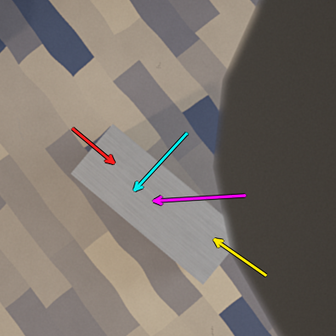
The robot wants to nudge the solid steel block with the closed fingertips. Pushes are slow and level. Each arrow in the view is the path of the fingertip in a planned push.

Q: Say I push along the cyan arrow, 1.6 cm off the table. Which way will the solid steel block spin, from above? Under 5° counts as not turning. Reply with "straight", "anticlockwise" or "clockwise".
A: anticlockwise
